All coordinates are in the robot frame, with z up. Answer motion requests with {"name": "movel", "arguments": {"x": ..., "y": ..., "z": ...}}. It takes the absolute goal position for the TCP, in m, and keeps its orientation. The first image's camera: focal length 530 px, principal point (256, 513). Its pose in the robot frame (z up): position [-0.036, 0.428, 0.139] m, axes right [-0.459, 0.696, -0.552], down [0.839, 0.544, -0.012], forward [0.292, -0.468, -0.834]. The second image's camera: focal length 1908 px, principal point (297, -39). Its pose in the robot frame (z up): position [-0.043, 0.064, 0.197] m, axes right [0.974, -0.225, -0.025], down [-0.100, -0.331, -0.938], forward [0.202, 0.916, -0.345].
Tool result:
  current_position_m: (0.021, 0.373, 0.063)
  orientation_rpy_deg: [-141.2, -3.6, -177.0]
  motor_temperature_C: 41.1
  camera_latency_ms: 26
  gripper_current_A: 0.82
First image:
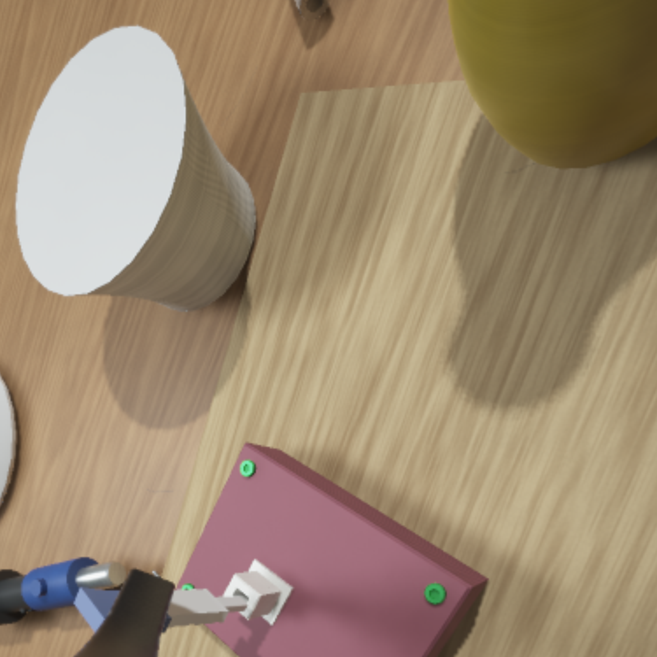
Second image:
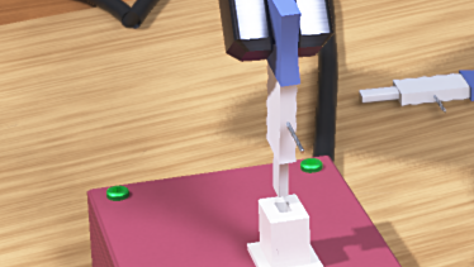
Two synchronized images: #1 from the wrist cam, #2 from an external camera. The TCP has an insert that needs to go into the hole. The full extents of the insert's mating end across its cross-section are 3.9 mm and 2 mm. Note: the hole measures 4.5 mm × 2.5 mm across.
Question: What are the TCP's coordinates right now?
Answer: (0.021, 0.373, 0.063)
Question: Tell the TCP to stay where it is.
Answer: {"name": "movel", "arguments": {"x": 0.021, "y": 0.373, "z": 0.063}}
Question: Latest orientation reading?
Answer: [-141.2, -3.6, -177.0]
